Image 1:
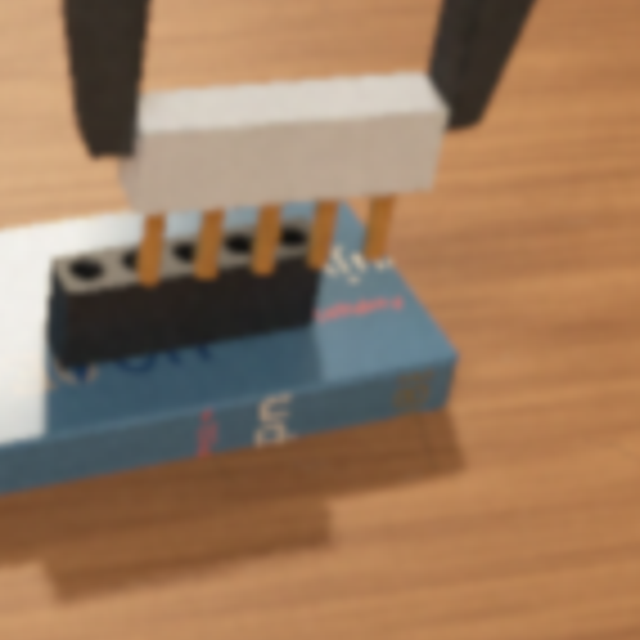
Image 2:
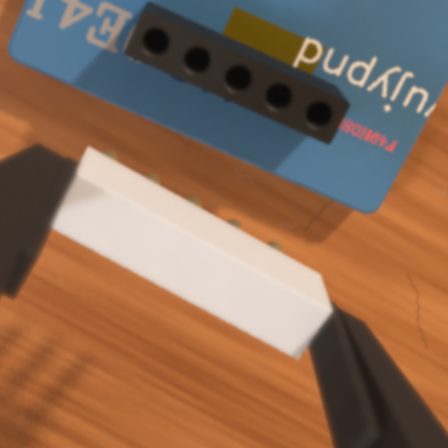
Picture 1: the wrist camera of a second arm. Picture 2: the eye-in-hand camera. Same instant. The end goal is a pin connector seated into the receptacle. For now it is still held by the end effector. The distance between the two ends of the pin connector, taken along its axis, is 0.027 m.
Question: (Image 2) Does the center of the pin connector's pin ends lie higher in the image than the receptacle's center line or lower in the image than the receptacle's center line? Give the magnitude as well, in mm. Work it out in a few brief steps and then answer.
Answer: Leading end at (191, 205), receptacle at (238, 79)
Gap along the axis ≈ 13.2 mm
Pushed straight in, it lands at (192, 181)
Its miss has a component of 102.5 px toward the bottom of the picture
Scale that way ≈ 5.36 px/mm
Offset = 102.5 / 5.36 = 19.1 mm
So: 19.1 mm lower

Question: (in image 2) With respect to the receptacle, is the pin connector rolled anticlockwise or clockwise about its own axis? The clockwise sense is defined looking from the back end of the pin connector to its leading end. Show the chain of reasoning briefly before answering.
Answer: Across its leading end, its midline runs from (100, 155) to (280, 253)
Matched to the receptacle, that would run from (96, 164) to (285, 245)
So it's rolled about 6° clockwise
So: Clockwise
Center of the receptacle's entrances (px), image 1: (190, 252)
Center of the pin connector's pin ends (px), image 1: (261, 266)
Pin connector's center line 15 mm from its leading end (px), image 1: (275, 176)
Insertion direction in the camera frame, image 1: [-0.09, 0.79, 0.61]
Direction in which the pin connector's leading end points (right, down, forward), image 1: [-0.09, 0.79, 0.61]
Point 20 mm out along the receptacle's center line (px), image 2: (244, 103)
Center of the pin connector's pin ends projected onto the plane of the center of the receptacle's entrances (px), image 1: (249, 340)

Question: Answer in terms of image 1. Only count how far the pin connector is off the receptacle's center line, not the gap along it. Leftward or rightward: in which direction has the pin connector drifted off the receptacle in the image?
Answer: Rightward

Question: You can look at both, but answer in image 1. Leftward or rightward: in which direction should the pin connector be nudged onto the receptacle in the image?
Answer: Leftward
